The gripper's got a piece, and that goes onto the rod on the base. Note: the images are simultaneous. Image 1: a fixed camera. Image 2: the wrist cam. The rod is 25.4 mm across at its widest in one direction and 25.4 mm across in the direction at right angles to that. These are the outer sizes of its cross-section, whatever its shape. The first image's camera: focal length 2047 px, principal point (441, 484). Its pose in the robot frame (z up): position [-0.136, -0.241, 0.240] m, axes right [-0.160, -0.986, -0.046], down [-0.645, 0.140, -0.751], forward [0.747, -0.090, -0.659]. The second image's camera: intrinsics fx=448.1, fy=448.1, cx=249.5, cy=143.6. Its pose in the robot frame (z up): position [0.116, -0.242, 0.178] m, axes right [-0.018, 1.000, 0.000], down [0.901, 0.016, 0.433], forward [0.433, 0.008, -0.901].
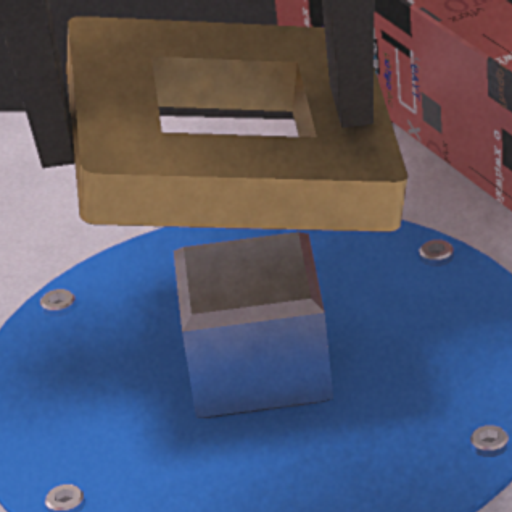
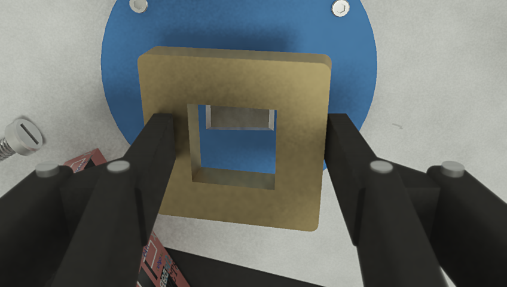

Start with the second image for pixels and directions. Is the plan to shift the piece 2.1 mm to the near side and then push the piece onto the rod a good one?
No. Tilt the piece's tail end 11° right, pivoting on its leading end. Then make that move, and push it straight on.
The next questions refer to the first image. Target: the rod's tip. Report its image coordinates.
(246, 272)
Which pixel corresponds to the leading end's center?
(228, 145)
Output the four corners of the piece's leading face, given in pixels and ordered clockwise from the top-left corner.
(66, 65), (356, 76), (402, 233), (79, 225)
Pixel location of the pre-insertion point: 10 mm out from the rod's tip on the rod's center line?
(239, 226)
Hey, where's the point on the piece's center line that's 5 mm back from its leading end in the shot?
(230, 120)
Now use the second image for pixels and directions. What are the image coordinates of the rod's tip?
(240, 99)
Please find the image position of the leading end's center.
(239, 134)
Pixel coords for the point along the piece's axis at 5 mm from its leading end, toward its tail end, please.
(235, 141)
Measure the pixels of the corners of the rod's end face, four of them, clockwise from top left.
(209, 70), (270, 71), (268, 127), (210, 126)
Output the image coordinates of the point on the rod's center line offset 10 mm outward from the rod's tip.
(239, 110)
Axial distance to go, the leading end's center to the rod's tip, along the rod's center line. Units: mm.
25.3 mm
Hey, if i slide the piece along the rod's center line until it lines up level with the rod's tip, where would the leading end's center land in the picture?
(240, 105)
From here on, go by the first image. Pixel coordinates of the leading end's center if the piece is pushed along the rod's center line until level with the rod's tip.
(244, 265)
